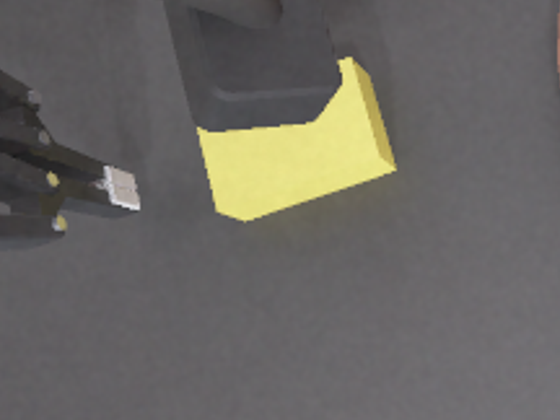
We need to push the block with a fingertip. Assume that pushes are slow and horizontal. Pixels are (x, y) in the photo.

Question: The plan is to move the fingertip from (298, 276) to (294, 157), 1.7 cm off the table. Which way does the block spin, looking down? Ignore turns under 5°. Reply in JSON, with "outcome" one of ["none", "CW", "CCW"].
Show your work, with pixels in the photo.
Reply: In the photo, it goes mostly up.
The center of mass is at (297, 139). Projected to the push's height, it's at (292, 136).
The push's line passes through the center of mass.
Pushing up, through the center of mass, slides it with almost no turn.
Answer: {"outcome": "none"}
